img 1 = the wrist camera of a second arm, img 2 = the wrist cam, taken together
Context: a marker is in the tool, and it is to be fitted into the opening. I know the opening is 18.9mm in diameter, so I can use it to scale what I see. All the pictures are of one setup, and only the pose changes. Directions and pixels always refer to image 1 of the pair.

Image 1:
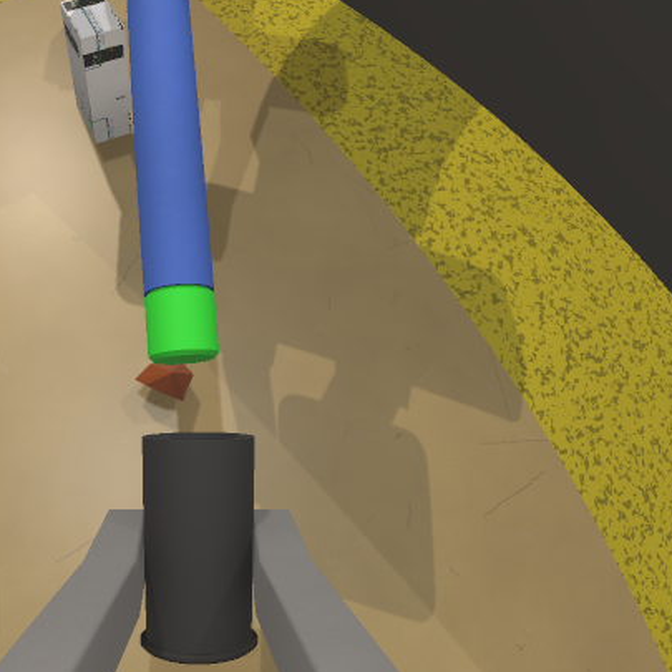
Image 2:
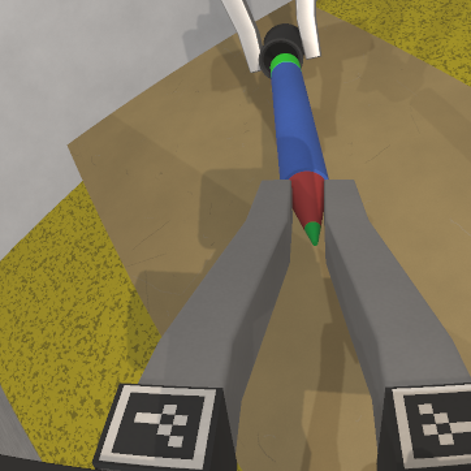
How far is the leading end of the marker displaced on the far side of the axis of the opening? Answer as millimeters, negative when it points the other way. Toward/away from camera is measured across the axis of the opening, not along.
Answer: 1

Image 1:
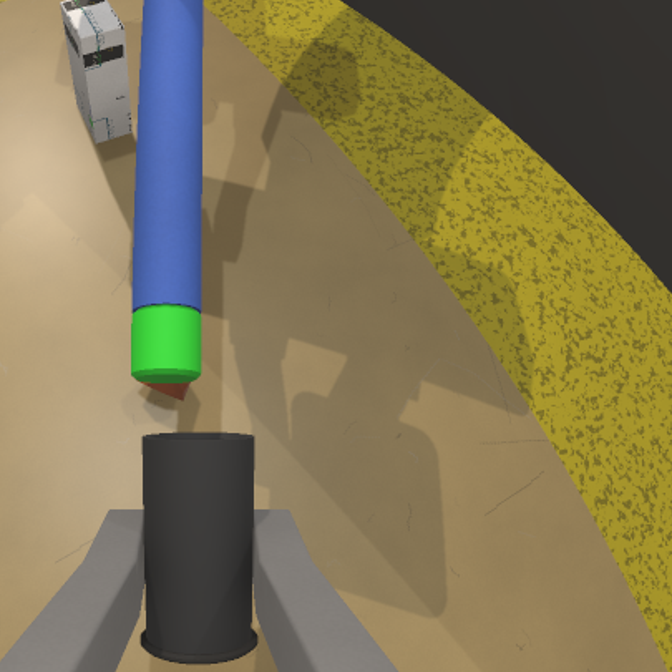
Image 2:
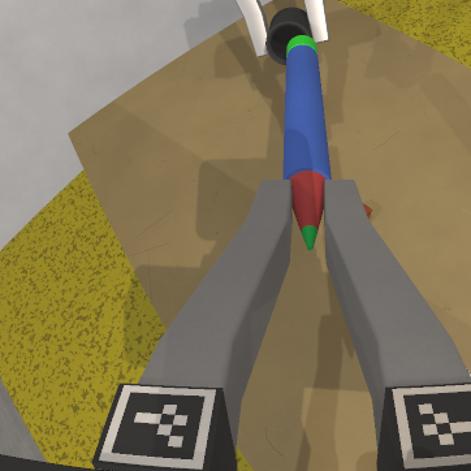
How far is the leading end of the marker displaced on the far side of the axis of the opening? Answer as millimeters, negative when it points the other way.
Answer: 2

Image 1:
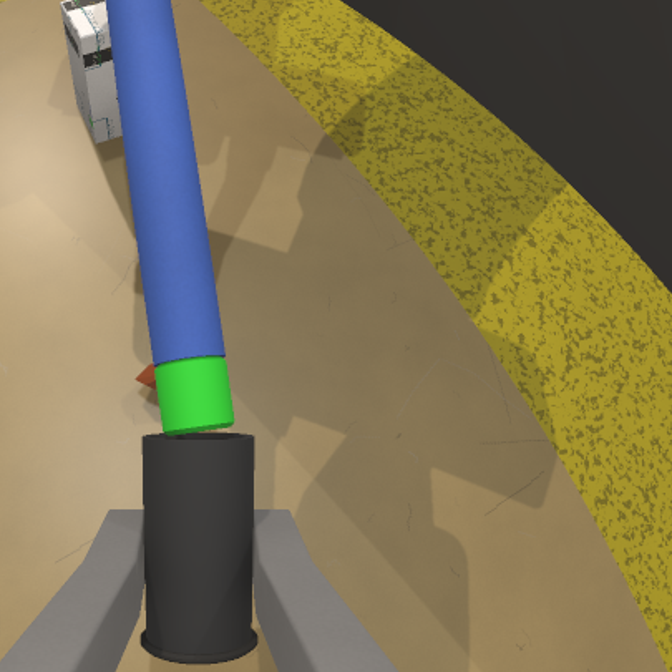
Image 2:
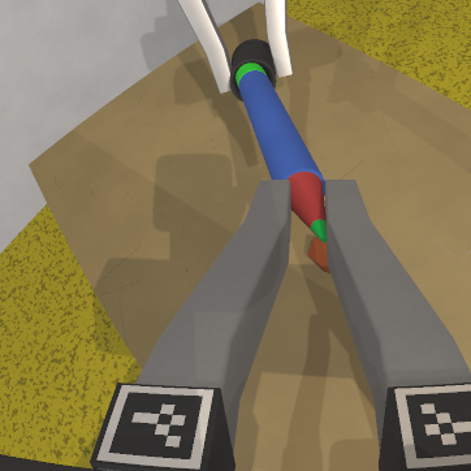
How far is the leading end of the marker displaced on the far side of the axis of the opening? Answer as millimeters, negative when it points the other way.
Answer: -3

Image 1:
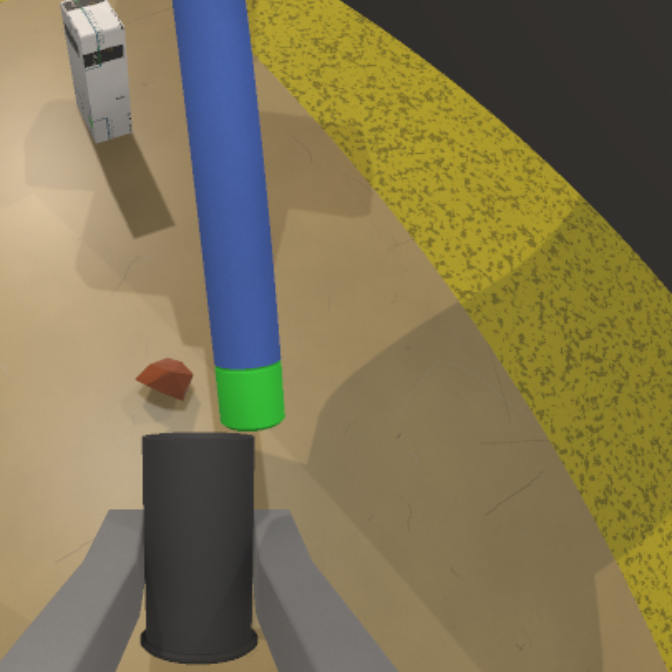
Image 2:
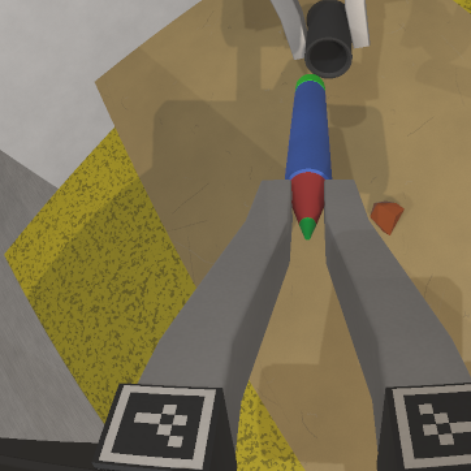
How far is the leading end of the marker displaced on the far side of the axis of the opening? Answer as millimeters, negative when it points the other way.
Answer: 14
